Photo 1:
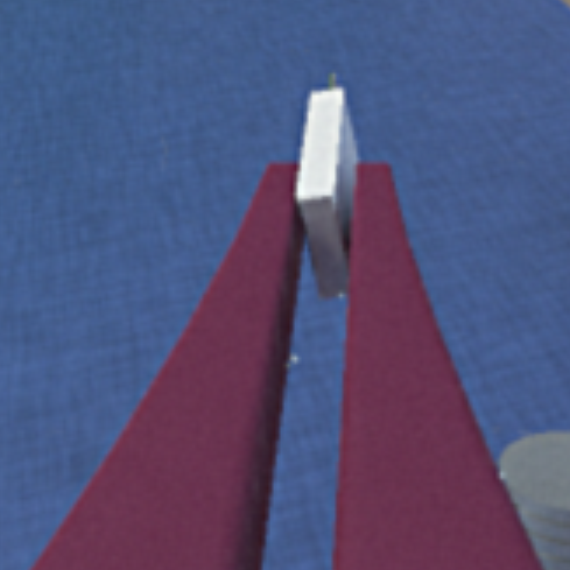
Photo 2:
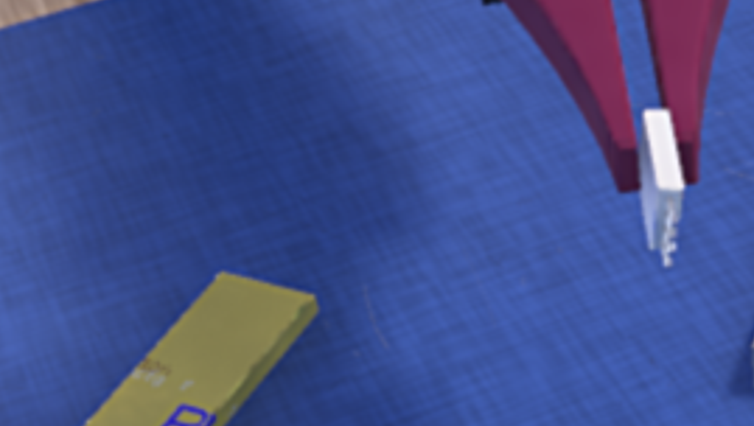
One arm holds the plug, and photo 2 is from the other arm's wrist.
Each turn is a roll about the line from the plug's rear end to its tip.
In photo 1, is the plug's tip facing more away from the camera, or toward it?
away
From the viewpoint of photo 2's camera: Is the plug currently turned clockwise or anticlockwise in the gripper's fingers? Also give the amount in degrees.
10° clockwise
